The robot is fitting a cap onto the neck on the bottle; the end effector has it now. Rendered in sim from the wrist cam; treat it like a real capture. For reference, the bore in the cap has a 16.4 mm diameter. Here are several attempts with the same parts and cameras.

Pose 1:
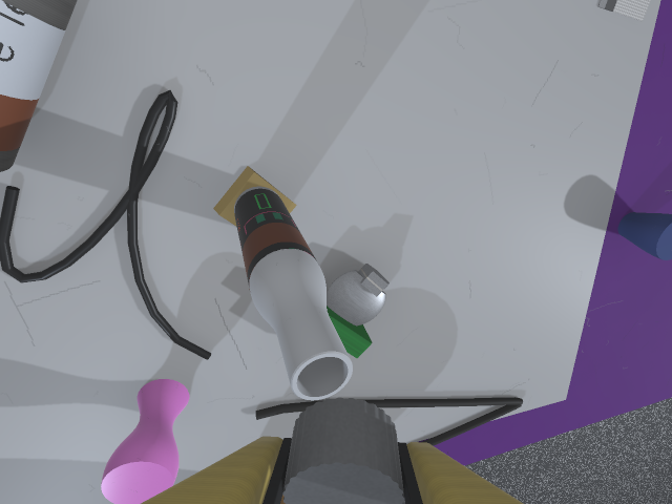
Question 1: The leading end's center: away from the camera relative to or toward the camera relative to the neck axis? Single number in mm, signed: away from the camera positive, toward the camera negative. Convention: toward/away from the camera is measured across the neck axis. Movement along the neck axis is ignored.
1.7
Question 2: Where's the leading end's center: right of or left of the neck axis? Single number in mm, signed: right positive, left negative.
0.1
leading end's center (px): x=344, y=433
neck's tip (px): x=322, y=377
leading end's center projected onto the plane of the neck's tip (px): x=324, y=381
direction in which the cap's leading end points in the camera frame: [0.04, -0.45, 0.89]

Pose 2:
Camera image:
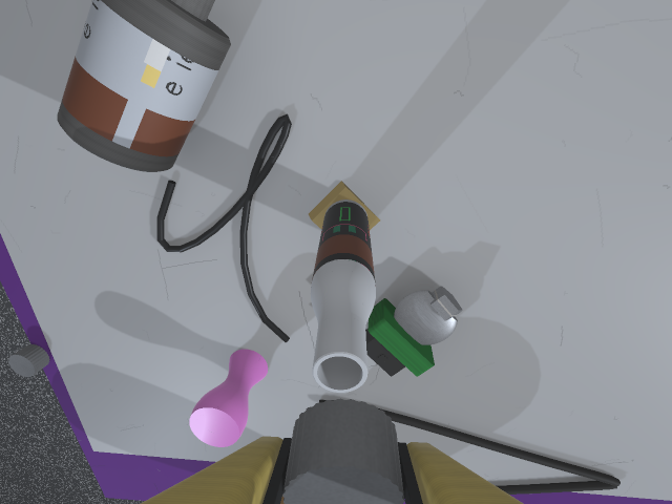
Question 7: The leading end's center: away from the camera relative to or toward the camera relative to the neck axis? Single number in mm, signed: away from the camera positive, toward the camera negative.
-8.1
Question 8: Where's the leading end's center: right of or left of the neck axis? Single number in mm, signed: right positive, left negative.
1.6
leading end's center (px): x=344, y=433
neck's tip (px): x=339, y=373
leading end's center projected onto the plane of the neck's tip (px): x=346, y=352
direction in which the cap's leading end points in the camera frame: [0.04, -0.48, 0.88]

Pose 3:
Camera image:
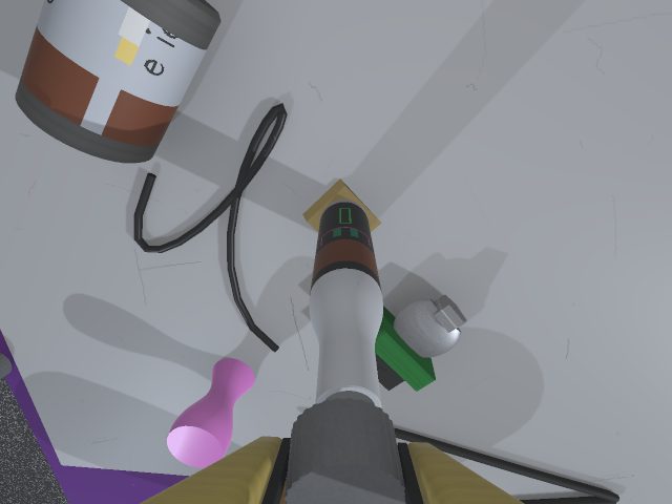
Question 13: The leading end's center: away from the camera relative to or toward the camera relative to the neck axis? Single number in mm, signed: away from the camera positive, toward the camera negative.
-3.4
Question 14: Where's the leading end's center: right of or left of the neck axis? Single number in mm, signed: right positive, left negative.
-1.3
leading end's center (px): x=342, y=433
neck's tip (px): x=348, y=410
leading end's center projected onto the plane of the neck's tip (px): x=342, y=400
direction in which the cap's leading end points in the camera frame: [-0.03, -0.46, 0.89]

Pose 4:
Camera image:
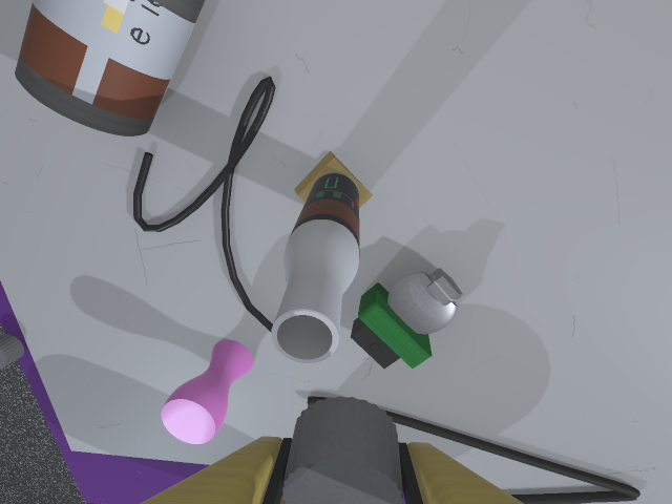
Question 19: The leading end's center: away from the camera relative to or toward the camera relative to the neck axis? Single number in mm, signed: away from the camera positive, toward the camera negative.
12.4
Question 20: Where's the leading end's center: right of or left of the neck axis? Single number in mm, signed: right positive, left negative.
11.4
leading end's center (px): x=345, y=433
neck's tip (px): x=304, y=338
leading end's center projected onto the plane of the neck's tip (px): x=347, y=383
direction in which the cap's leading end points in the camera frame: [0.08, -0.43, 0.90]

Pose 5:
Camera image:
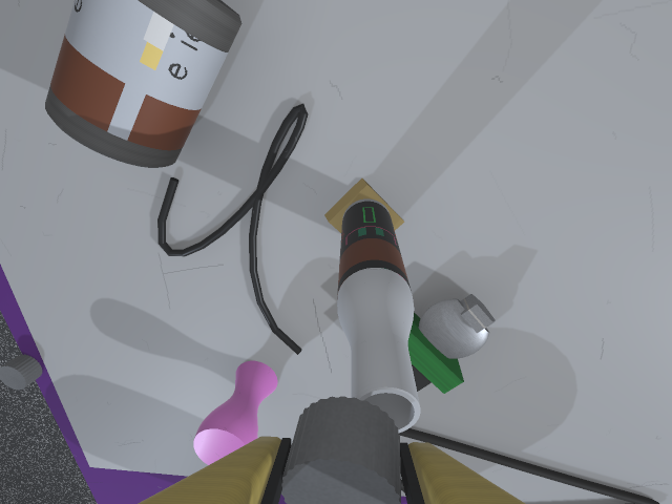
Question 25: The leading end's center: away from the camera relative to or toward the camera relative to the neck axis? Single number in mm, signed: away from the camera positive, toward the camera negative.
-2.1
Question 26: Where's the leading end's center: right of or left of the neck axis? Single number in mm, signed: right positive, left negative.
-8.5
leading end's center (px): x=347, y=433
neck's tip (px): x=385, y=413
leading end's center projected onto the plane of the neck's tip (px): x=348, y=407
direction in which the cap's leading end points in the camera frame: [0.14, -0.43, 0.89]

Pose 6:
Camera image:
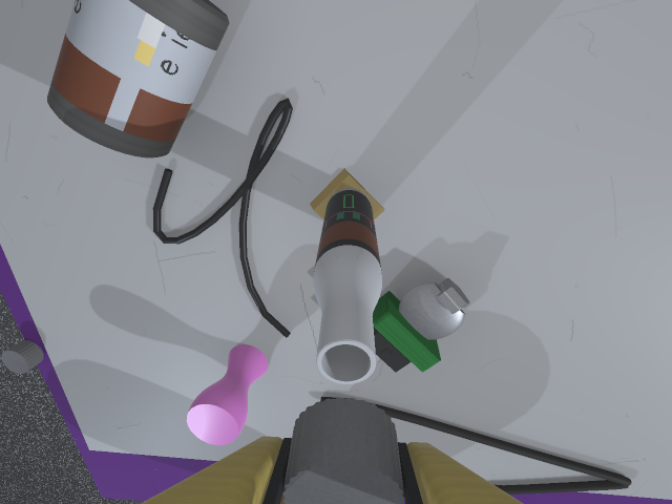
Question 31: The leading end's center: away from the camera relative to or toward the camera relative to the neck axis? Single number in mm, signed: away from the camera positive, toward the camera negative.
0.0
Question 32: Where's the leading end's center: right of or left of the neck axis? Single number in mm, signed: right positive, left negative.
0.0
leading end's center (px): x=344, y=433
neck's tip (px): x=346, y=363
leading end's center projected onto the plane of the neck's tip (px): x=346, y=363
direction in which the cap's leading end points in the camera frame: [0.04, -0.45, 0.89]

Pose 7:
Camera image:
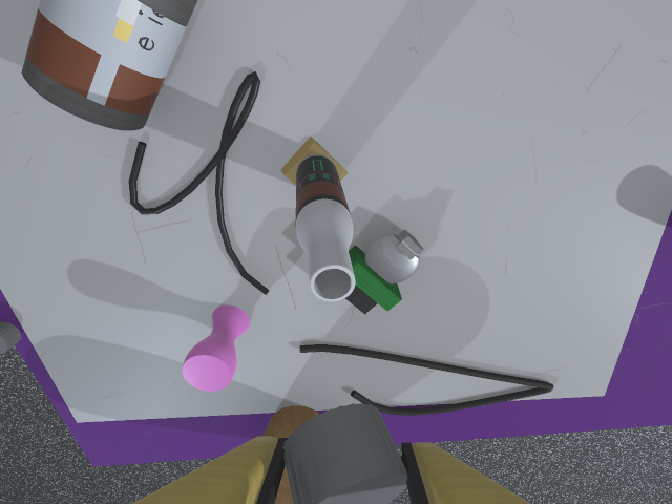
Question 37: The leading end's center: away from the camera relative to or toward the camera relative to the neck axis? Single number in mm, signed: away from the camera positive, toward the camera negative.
-1.0
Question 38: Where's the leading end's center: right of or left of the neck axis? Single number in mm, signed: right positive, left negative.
-4.4
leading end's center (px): x=333, y=434
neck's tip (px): x=332, y=284
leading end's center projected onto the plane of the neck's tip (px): x=319, y=283
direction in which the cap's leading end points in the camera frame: [-0.32, -0.59, 0.74]

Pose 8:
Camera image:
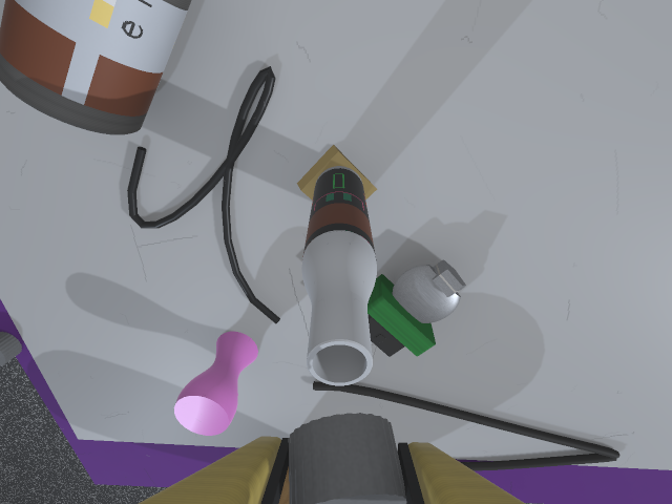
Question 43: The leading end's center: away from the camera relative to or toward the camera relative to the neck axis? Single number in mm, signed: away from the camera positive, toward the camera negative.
4.7
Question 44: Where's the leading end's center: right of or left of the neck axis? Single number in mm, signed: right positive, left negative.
0.2
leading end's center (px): x=340, y=434
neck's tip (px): x=339, y=364
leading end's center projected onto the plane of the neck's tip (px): x=340, y=378
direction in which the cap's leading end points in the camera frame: [-0.11, -0.69, 0.72]
